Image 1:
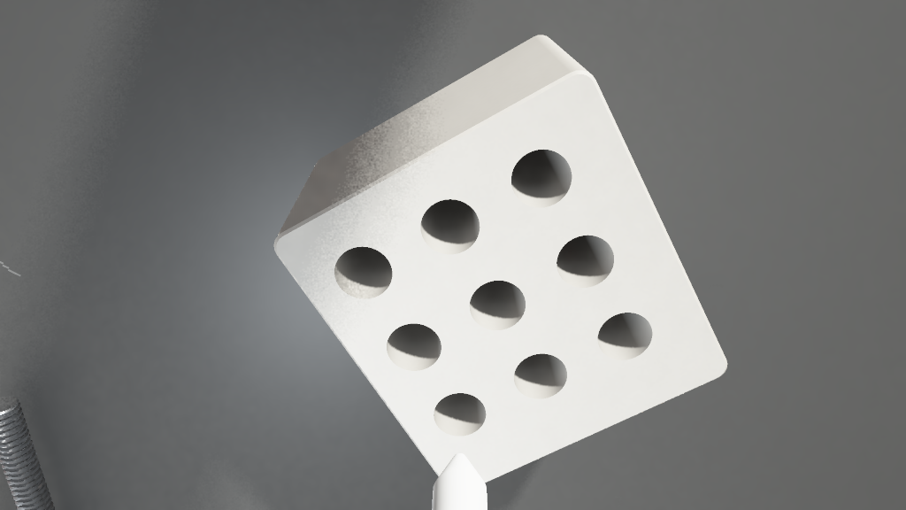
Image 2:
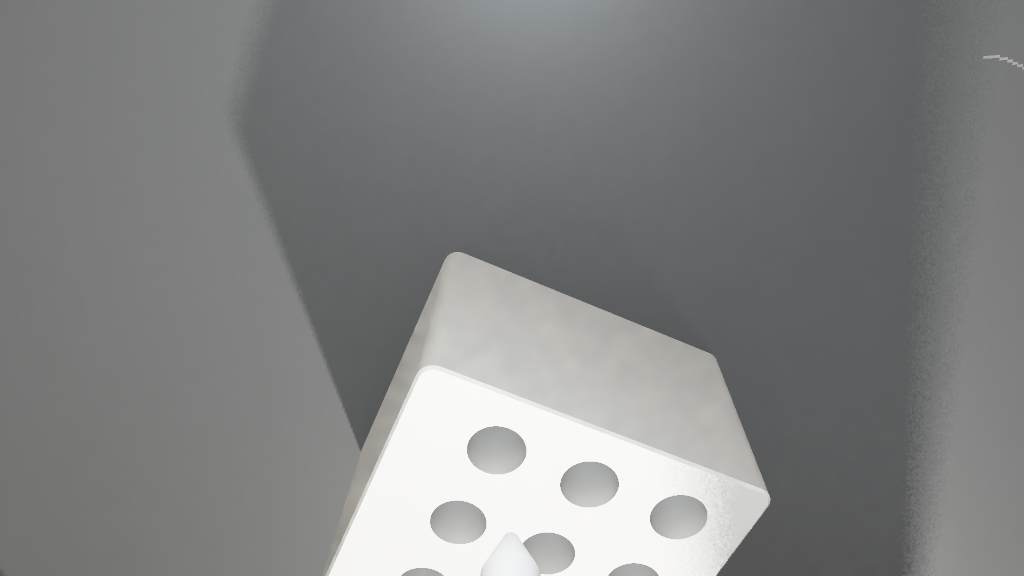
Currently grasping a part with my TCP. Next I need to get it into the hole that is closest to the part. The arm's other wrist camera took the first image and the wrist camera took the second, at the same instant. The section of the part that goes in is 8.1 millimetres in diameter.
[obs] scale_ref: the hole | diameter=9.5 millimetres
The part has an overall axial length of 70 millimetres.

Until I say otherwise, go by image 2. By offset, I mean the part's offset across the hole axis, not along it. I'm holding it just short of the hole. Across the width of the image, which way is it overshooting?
To the right.

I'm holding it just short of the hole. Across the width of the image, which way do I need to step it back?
To the left.

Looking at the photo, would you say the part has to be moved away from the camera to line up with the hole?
No
